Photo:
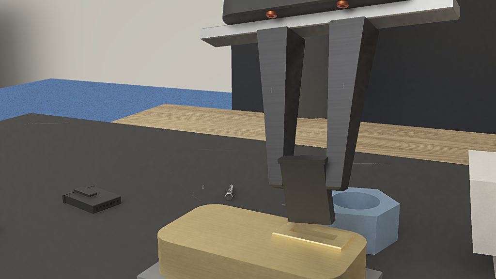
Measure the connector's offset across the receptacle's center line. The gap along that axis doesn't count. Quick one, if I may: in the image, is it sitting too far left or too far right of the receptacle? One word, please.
left
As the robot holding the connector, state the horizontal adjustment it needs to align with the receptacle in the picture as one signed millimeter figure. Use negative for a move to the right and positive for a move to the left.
-1 mm
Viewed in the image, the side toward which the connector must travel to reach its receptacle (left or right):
Right
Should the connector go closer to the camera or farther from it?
Closer
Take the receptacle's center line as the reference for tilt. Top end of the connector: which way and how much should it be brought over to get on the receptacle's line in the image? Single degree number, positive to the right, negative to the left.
9°
